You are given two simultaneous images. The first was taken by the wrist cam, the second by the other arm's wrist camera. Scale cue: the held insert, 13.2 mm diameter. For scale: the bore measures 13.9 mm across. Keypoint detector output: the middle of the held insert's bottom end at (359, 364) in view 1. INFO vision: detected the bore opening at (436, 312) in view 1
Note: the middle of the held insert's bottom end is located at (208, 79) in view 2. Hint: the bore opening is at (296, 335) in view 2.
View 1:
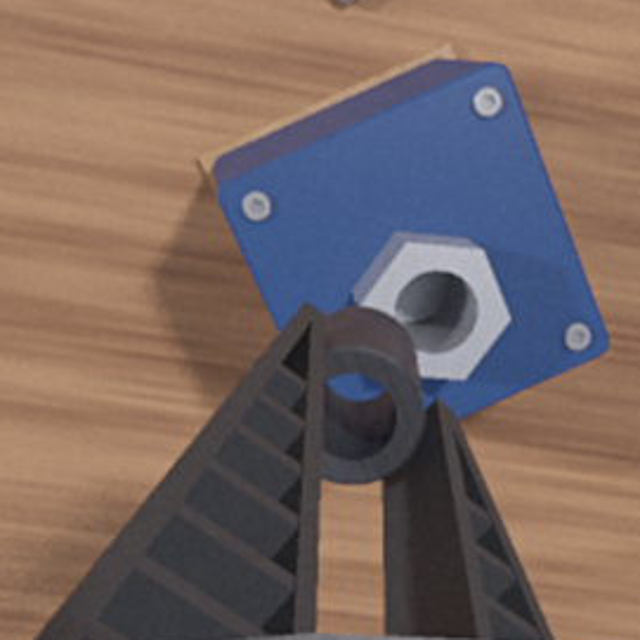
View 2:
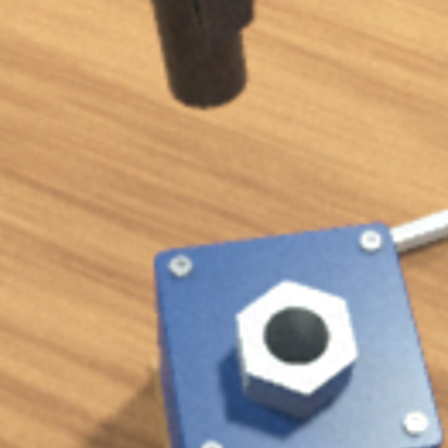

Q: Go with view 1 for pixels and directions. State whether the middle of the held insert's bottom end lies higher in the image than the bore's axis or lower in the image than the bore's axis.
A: Higher
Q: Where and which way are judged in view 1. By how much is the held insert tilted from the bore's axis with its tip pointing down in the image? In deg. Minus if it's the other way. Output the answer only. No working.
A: 3.5
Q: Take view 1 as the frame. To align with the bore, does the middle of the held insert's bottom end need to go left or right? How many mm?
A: 20.5 mm right
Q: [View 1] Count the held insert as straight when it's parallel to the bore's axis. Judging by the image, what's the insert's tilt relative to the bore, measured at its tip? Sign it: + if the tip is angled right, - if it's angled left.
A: 8.3°
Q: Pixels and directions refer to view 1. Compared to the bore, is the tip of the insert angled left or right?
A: Right.
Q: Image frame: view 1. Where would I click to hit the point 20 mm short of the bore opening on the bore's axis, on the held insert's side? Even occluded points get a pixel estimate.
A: (460, 339)
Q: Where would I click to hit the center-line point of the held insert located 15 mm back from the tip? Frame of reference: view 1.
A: (355, 392)
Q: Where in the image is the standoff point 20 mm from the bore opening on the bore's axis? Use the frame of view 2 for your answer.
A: (303, 284)
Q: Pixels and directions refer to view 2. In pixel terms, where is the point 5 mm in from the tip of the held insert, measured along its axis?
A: (204, 58)
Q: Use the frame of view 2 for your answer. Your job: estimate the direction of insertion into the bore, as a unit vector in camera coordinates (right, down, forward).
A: [0.02, 0.53, 0.85]
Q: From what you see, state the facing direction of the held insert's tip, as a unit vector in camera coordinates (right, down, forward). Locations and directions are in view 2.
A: [0.14, 0.60, 0.79]
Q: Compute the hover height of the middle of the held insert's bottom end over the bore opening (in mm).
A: 64.1
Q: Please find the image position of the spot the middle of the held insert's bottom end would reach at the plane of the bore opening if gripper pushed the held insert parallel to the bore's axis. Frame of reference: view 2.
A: (206, 280)
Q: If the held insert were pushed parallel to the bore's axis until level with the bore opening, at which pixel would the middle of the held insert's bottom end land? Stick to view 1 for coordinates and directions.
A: (309, 268)
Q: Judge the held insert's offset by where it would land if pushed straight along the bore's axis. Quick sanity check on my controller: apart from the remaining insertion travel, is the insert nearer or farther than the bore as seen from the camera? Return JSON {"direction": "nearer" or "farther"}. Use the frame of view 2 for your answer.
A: {"direction": "farther"}
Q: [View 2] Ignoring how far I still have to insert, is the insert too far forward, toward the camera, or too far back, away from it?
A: It's too far back.
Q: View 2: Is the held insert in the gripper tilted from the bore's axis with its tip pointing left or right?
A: Right
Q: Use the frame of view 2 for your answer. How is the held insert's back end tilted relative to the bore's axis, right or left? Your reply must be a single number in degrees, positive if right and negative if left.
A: -7.5
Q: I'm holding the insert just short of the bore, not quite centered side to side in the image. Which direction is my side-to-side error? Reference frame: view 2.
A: Leftward.
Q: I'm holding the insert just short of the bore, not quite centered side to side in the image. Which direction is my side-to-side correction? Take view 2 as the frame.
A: Rightward.
